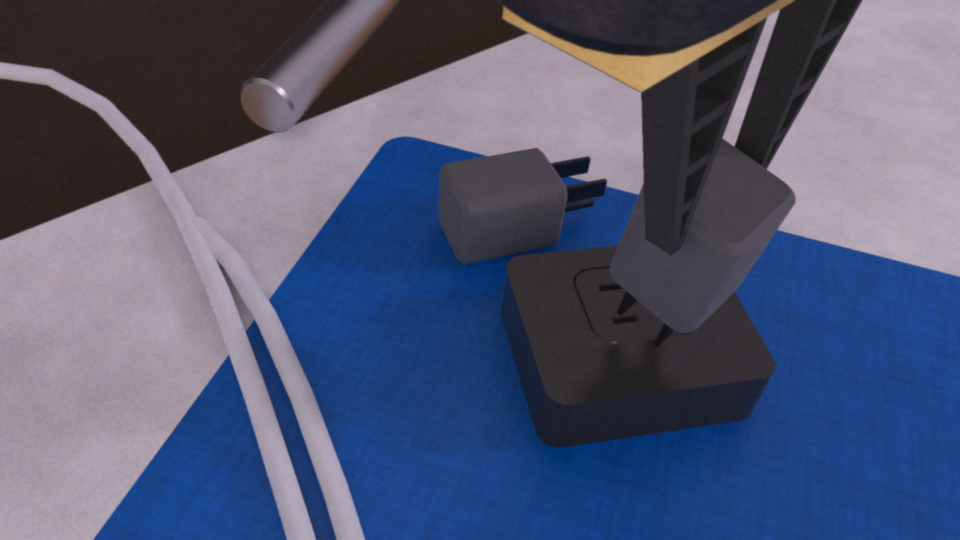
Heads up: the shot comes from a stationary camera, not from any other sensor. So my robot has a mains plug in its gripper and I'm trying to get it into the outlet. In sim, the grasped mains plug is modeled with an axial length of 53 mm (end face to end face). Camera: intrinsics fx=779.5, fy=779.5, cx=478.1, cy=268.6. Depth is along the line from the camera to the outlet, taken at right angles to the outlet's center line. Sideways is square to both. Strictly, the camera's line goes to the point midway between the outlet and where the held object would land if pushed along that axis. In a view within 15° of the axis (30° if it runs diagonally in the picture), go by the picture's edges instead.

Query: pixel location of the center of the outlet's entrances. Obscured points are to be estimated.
(634, 300)
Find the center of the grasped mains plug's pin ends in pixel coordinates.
(655, 312)
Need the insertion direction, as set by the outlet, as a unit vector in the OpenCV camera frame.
[-0.06, 0.70, 0.71]
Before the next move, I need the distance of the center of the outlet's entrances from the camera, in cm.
23.0 cm
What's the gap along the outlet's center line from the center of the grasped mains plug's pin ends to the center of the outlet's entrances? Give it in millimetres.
8 mm
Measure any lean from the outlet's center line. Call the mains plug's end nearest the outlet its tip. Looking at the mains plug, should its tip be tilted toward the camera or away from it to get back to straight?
toward
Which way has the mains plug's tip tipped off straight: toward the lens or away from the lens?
Away from the lens, by 9°.
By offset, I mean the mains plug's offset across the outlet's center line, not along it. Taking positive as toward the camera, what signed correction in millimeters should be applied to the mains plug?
-10 mm
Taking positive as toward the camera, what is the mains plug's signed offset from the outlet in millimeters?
+10 mm
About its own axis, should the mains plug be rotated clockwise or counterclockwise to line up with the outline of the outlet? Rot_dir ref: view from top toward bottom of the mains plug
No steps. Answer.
Clockwise
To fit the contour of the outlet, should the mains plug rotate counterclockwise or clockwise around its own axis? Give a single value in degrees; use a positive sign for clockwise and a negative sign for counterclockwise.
33
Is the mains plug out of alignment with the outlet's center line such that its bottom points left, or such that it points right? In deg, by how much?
Left, 5°
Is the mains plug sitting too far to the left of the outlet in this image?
No
